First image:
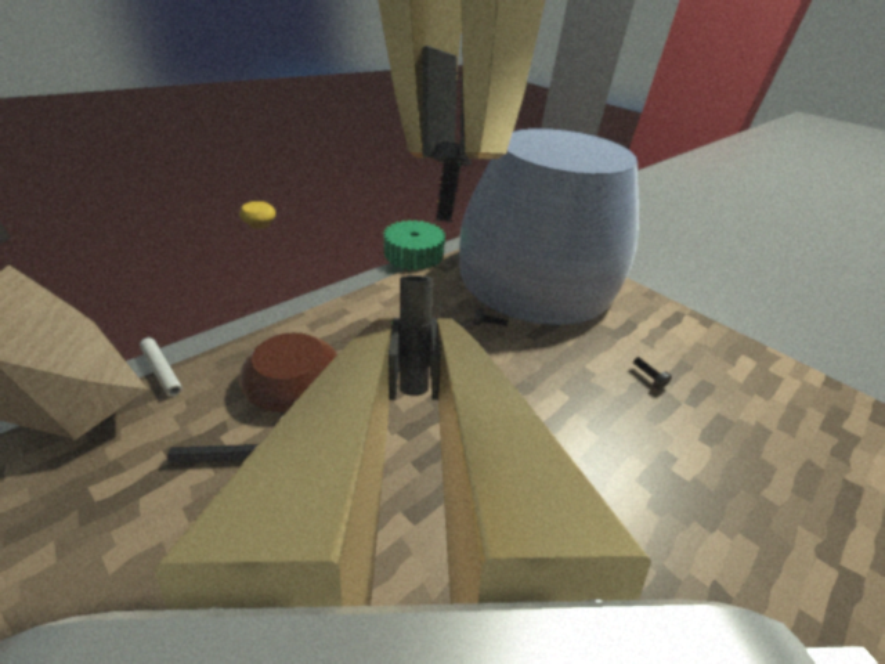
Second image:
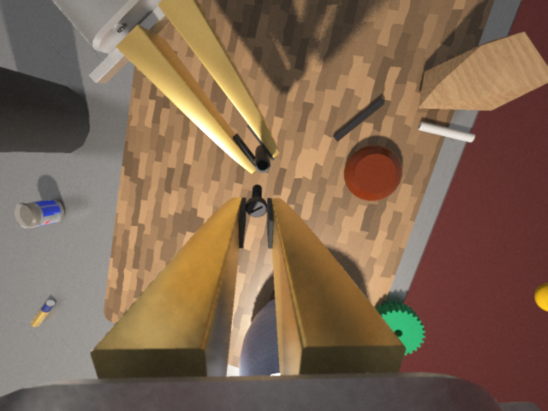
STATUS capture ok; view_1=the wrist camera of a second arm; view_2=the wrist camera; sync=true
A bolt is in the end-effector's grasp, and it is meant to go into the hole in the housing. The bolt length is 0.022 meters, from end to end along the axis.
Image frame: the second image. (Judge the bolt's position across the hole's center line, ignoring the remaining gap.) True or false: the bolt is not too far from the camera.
False
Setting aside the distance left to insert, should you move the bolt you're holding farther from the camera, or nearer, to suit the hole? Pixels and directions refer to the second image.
Nearer
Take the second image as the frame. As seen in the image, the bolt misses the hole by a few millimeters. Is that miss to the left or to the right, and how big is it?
To the left, 3.4 mm
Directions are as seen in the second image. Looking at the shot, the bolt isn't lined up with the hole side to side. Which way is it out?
Left
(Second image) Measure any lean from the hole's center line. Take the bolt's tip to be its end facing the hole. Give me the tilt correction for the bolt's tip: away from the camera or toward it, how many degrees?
Away from the camera, 10°
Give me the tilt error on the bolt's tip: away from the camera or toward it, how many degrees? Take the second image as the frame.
Toward the camera, 10°
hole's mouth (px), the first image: [416, 278]
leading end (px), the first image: [443, 221]
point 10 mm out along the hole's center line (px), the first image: [416, 246]
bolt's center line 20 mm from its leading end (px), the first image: [453, 153]
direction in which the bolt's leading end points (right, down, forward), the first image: [-0.15, 0.97, 0.20]
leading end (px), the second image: [257, 188]
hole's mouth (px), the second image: [262, 165]
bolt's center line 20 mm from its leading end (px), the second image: [256, 207]
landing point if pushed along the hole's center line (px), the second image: [257, 178]
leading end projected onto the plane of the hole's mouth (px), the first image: [441, 275]
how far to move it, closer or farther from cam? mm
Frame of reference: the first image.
closer, 5.4 mm
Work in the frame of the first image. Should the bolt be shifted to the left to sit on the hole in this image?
Yes
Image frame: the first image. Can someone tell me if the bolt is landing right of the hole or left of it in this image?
It's landing right of it.
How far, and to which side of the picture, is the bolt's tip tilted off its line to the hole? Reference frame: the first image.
7° to the left
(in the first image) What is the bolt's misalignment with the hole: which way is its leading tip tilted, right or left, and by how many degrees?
Left, 7 degrees
